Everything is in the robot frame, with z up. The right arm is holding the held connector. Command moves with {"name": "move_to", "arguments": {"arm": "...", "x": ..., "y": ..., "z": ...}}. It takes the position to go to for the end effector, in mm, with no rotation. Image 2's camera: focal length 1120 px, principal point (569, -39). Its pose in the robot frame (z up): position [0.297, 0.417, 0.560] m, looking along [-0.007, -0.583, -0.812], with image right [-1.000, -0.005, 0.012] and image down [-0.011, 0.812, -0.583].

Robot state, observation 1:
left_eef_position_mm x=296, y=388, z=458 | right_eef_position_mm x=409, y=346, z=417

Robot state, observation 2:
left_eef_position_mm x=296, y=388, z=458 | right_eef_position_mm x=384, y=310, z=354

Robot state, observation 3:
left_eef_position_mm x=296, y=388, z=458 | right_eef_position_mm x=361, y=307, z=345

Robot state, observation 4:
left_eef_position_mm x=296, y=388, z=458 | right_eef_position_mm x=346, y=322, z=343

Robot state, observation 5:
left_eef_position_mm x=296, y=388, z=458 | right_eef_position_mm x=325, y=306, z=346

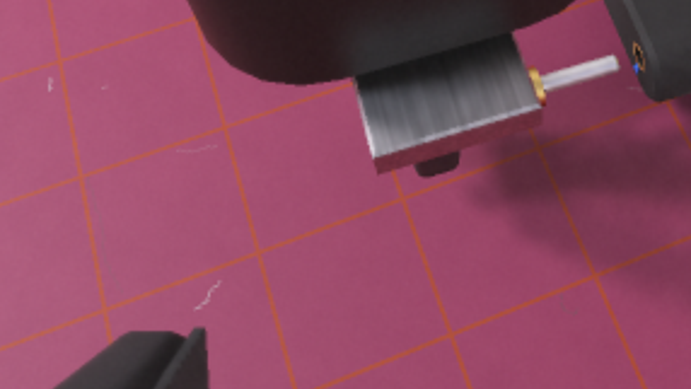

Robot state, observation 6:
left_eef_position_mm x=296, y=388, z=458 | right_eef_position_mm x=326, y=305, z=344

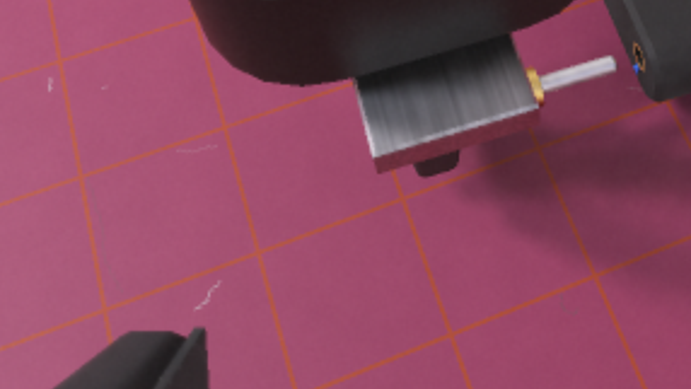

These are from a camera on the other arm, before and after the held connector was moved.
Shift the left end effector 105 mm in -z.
{"name": "move_to", "arguments": {"arm": "left", "x": 296, "y": 388, "z": 353}}
